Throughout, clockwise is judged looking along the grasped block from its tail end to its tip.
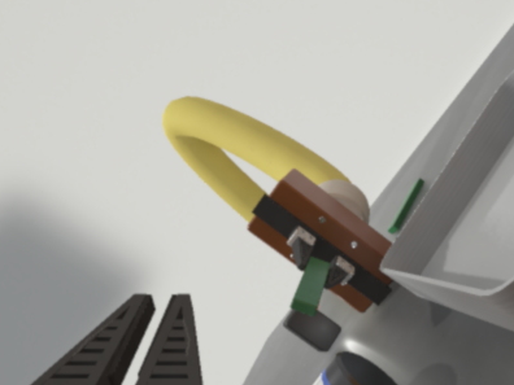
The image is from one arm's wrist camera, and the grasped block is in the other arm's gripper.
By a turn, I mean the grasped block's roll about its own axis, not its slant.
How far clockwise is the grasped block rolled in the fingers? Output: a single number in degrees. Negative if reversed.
+17
